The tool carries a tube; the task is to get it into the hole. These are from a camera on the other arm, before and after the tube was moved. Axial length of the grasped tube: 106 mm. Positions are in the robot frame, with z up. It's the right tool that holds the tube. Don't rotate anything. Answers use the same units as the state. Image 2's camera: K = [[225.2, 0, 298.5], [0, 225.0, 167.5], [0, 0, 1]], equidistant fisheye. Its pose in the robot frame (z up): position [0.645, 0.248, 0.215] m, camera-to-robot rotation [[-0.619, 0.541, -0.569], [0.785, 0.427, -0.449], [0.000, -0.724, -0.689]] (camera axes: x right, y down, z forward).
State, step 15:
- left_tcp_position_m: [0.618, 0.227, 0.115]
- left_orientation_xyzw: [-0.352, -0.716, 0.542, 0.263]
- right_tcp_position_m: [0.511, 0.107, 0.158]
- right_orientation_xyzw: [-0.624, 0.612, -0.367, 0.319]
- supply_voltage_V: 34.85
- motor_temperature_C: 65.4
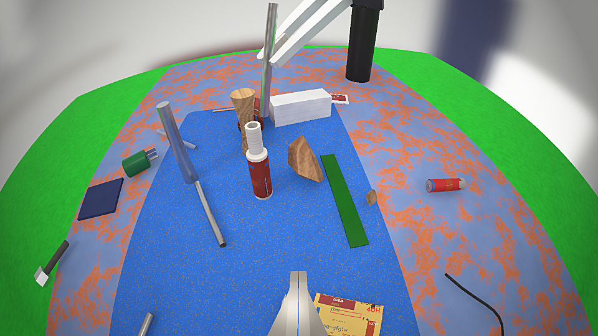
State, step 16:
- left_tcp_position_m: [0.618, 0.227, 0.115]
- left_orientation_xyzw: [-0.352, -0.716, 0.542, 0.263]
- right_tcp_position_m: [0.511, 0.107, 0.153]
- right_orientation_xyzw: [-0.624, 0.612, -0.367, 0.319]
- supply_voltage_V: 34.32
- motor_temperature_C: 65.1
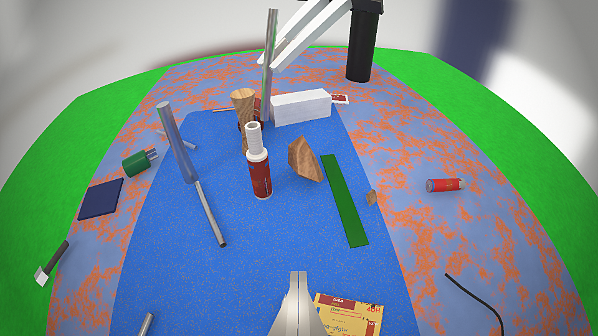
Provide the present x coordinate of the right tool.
0.511 m

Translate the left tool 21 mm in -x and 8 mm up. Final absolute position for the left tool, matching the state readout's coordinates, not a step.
[0.597, 0.227, 0.123]

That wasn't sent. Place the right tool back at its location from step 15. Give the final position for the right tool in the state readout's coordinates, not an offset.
[0.511, 0.107, 0.158]
